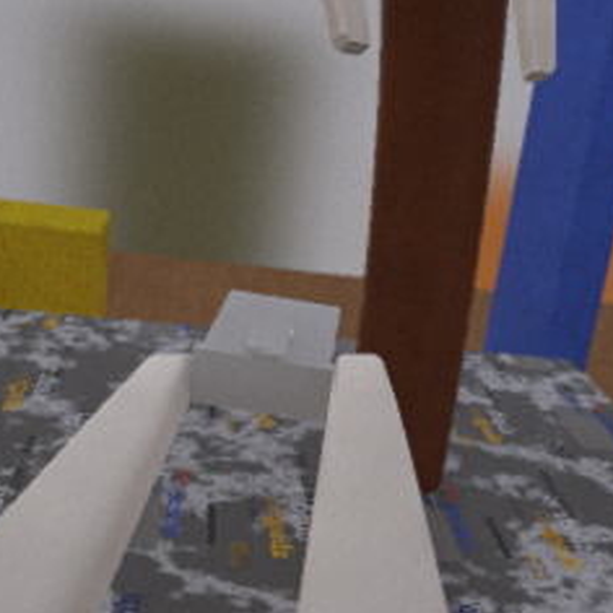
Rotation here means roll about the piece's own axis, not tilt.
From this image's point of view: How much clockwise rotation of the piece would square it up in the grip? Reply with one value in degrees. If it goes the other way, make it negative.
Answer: -10

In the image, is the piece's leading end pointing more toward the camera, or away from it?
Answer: away
